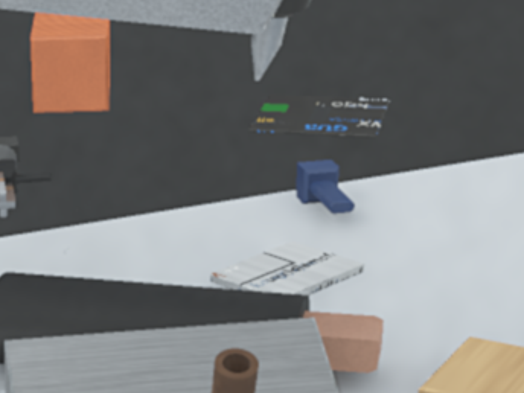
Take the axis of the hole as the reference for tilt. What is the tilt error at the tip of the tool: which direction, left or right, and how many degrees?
Left, 6°

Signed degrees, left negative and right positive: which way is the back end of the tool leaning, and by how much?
+6°

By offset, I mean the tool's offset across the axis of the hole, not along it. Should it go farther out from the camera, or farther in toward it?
Farther in toward the camera, 0.7 mm.

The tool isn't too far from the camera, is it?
Yes, it is.

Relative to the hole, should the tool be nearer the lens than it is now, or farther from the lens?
Nearer

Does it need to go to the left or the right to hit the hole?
right
